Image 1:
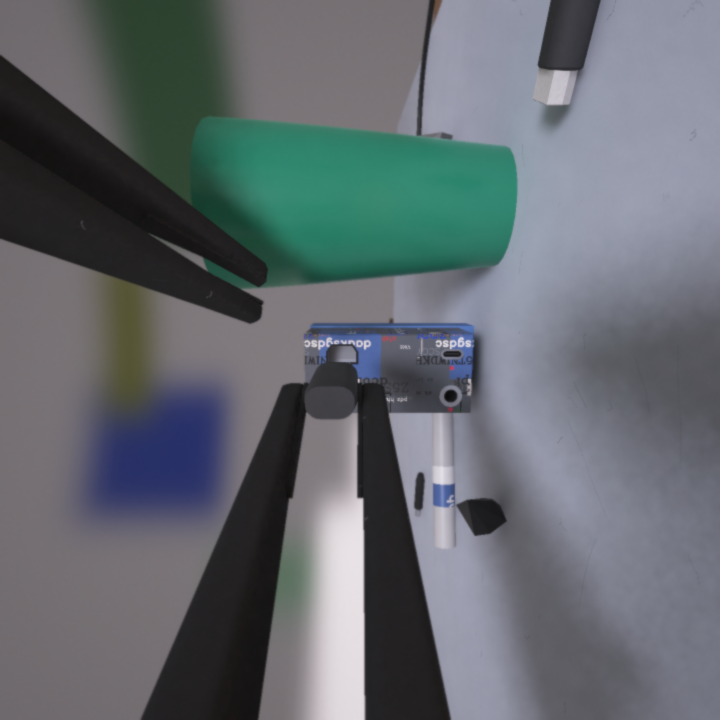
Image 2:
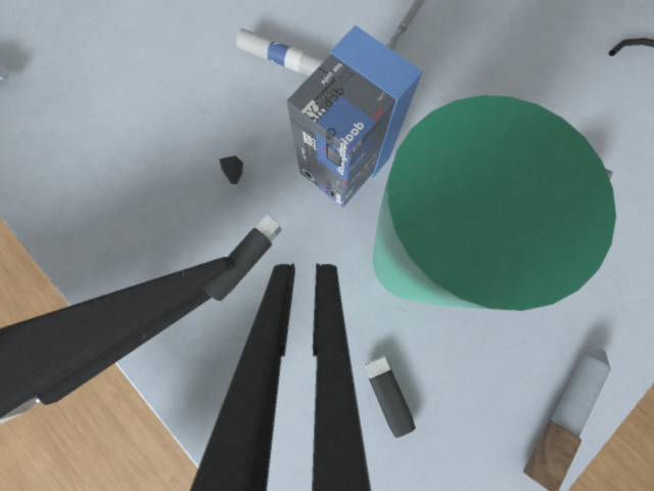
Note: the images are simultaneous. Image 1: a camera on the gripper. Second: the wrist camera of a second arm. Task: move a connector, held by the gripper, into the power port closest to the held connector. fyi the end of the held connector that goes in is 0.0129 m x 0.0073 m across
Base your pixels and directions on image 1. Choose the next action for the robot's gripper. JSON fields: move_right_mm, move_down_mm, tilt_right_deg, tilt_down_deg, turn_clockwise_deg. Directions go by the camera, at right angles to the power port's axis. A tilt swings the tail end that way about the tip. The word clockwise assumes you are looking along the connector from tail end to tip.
{"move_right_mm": 0.1, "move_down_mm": 0.1, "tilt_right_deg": 0, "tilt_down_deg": 0, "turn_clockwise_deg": 0}

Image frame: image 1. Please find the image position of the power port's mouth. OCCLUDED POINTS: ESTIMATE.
[342, 354]

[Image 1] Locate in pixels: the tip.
[337, 372]

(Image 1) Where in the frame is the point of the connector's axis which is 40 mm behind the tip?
[330, 399]

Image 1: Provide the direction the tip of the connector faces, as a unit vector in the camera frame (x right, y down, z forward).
[0.00, -0.17, 0.99]

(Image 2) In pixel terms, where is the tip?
[275, 222]

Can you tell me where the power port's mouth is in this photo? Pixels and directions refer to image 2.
[333, 156]

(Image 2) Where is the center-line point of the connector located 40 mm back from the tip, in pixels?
[217, 287]

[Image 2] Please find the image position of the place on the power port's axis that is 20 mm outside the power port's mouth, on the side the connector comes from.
[307, 185]

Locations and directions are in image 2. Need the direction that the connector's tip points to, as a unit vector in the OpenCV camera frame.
[0.64, -0.75, 0.16]

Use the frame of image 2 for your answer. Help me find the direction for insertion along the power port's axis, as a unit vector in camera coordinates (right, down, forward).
[0.64, -0.75, 0.16]

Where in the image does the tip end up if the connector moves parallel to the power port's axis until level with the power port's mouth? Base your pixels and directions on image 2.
[334, 156]

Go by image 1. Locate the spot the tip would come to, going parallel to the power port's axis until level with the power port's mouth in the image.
[342, 353]
